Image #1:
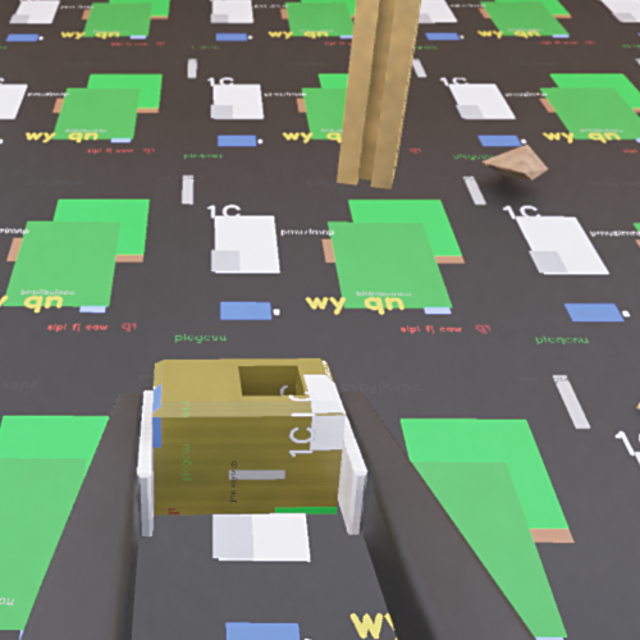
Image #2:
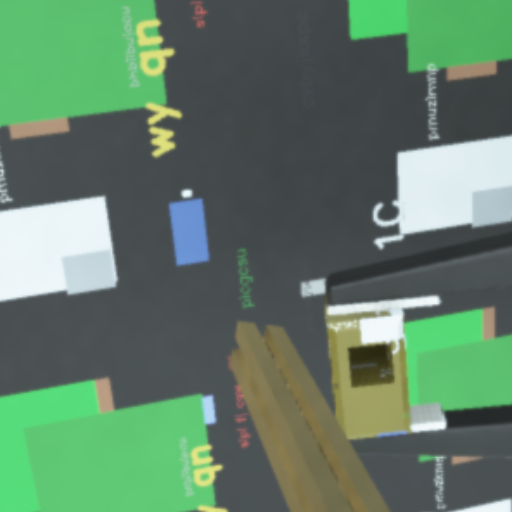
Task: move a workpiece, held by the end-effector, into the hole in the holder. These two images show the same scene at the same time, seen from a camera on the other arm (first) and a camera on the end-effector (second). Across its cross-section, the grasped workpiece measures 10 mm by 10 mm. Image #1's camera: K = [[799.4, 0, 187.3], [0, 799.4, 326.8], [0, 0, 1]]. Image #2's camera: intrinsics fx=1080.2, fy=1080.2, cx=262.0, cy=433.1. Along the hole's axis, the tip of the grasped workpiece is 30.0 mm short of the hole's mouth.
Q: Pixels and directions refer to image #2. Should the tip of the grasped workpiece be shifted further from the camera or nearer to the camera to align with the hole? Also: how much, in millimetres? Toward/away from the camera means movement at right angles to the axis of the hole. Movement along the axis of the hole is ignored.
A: further, 20 mm

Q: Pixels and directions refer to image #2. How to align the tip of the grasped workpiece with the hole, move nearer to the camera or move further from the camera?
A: further
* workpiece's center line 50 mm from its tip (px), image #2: (302, 440)

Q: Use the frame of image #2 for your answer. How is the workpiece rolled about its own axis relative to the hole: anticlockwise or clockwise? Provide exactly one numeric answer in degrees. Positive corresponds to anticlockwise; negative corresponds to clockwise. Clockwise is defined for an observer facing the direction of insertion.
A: -18

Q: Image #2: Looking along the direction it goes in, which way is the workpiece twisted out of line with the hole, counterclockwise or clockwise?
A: It's twisted 18° clockwise out of line.
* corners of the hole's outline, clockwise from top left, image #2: (347, 347), (391, 342), (394, 383), (351, 387)

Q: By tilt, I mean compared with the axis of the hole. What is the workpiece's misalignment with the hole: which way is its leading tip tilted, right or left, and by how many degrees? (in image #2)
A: Left, 10 degrees

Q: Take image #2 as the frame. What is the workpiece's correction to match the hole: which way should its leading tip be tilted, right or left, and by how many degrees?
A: Right, 10 degrees
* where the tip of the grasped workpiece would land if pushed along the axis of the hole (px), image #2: (257, 301)
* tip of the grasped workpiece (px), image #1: (367, 174)
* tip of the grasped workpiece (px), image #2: (256, 345)
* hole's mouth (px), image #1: (270, 380)
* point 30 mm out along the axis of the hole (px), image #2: (382, 414)
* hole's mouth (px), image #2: (371, 365)
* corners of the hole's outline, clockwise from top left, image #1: (237, 365), (297, 365), (305, 395), (242, 396)
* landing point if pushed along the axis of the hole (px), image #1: (353, 317)
